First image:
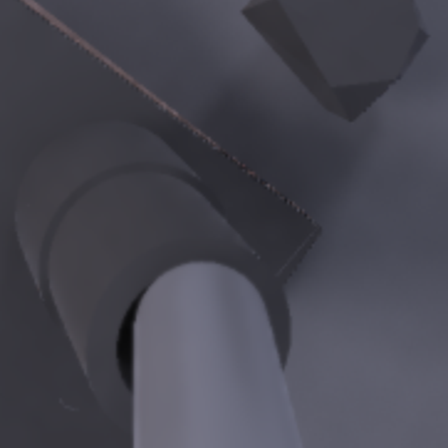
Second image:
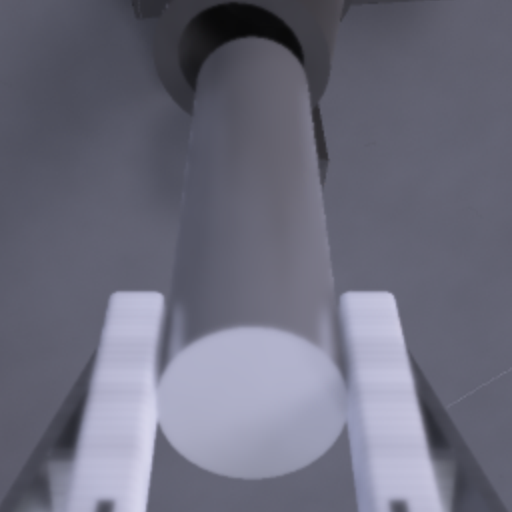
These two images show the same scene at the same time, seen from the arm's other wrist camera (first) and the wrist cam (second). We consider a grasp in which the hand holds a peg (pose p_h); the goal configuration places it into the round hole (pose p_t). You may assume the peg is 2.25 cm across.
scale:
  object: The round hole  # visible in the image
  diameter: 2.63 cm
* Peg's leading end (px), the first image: (201, 327)
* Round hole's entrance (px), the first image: (190, 342)
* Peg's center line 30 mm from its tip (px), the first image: (213, 414)
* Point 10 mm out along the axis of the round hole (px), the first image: (207, 367)
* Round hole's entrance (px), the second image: (240, 60)
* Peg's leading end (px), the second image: (251, 90)
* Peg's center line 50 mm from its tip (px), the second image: (251, 215)
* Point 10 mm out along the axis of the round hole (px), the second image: (231, 86)
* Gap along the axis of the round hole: 5.3 mm
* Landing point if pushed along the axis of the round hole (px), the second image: (256, 76)
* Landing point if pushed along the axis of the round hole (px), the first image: (193, 315)

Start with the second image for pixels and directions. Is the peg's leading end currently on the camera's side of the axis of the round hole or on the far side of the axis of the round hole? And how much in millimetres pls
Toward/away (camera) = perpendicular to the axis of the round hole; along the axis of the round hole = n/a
Far side, 2.6 mm

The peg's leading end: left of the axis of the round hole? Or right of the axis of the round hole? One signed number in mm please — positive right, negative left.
+4.0

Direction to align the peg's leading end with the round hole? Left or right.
Left

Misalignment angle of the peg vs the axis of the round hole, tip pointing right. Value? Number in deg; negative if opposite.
-6

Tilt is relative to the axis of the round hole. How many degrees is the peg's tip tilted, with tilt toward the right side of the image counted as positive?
-6°

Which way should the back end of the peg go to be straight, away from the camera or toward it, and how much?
Away from the camera, 12 degrees.

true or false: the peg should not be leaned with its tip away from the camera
true
